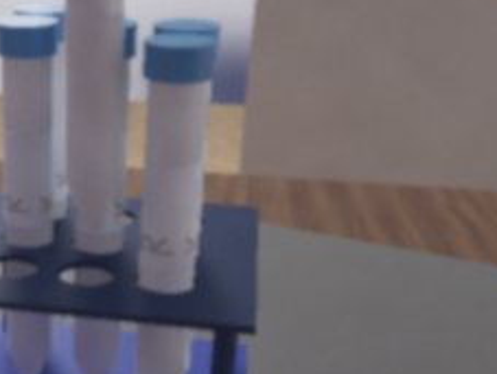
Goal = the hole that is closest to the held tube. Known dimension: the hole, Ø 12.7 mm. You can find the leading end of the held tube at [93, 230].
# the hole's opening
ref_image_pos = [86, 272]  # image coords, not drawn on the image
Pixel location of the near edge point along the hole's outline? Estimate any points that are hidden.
[86, 285]

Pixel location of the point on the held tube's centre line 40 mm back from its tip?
[94, 40]

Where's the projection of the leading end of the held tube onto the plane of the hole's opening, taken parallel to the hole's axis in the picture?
[92, 275]

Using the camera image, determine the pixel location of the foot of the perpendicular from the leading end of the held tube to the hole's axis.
[87, 227]

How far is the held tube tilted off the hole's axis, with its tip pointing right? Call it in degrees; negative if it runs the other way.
1

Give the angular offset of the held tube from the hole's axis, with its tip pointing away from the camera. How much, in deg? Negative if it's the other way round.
-1
